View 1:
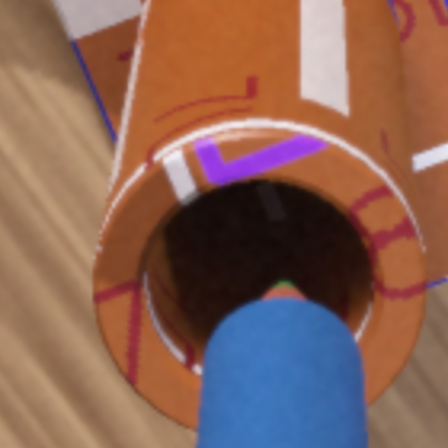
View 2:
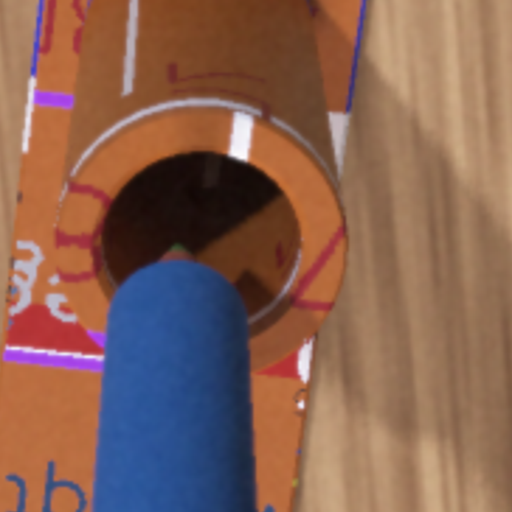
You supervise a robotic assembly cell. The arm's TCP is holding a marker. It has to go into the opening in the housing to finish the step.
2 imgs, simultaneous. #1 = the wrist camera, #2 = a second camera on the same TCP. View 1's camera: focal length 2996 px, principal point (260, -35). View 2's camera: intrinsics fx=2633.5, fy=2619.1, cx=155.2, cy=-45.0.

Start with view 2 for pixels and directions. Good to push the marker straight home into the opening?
Yes. It's lined up and straight, so push it straight in.
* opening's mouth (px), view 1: (259, 291)
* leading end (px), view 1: (284, 287)
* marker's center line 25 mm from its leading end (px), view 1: (282, 419)
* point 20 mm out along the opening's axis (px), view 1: (255, 394)
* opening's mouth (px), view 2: (201, 248)
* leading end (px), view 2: (178, 250)
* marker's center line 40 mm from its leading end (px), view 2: (175, 451)
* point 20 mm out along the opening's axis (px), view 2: (202, 338)
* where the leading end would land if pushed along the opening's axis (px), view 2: (178, 246)
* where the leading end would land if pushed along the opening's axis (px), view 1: (284, 282)
